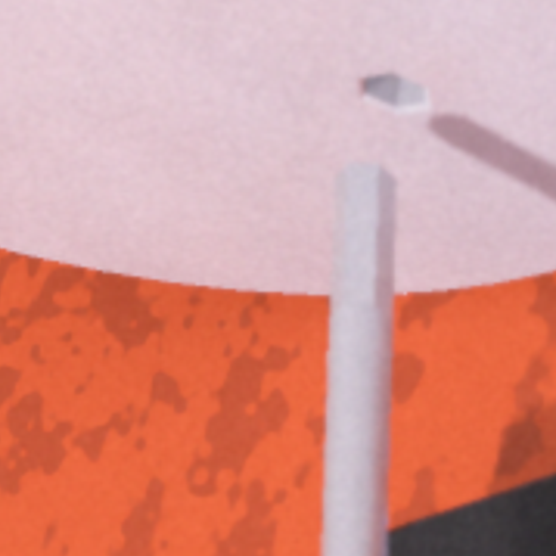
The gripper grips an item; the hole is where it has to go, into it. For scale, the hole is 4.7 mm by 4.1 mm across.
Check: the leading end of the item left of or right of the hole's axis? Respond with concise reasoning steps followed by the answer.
Leading end at (365, 175), hole at (393, 94)
Gap along the axis ≈ 6.4 mm
Pushed straight in, it lands at (379, 79)
Its miss has a component of 16.9 px left
Scale that way ≈ 15.57 px/mm
Offset = 16.9 / 15.57 = 1.1 mm
Answer: Left
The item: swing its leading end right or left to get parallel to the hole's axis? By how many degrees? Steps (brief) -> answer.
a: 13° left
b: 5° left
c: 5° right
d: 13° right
Leading end at (365, 175)
20 mm back along its center line: (356, 470)
If it were straight, that would be at (324, 478)
The difference has a component of 30.8 px right
At about 16.0 px/mm, that's 30.8 / 16.0 = 1.9 mm
Its rear end leans asin(1.9 / 20) = 5° that way, so its leading end points left
Answer: c
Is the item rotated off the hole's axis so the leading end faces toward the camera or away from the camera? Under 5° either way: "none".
Away
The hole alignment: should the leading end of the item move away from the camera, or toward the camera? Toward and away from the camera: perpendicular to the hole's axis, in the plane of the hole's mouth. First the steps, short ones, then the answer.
Leading end at (365, 175), hole at (393, 94)
Gap along the axis ≈ 6.4 mm
Pushed straight in, it lands at (379, 79)
Its miss has a component of 11.4 px toward the camera
Scale that way ≈ 7.7 px/mm
Offset = 11.4 / 7.7 = 1.5 mm
Answer: Away
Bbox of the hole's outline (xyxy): [362, 76, 425, 111]
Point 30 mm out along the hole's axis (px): (333, 541)
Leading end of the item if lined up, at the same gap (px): (381, 188)
